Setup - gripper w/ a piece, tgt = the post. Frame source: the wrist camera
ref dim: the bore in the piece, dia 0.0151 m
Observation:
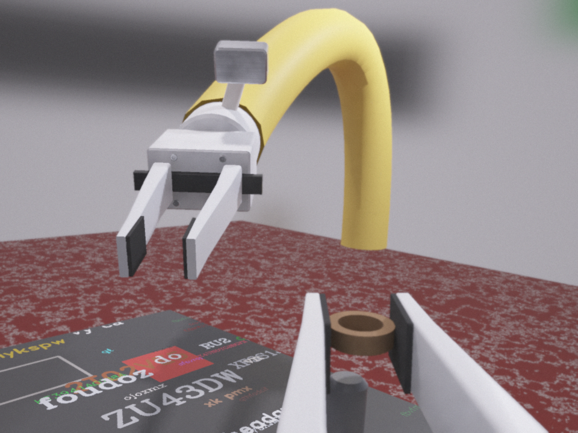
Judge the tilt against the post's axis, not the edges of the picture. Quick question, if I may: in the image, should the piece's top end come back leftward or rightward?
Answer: It should come back 2° rightward.

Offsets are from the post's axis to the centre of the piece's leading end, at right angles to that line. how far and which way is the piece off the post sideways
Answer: 3.0 mm right

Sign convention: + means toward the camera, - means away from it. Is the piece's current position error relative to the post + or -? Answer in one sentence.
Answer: The error is +.

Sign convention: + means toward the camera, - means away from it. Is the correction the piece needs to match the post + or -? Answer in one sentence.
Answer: The correction is -.

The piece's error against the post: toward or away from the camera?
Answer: Toward

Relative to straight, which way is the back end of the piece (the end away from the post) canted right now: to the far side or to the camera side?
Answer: Camera side

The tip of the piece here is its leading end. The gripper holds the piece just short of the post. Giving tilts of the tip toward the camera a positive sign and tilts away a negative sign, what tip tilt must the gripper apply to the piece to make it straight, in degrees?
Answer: +3°
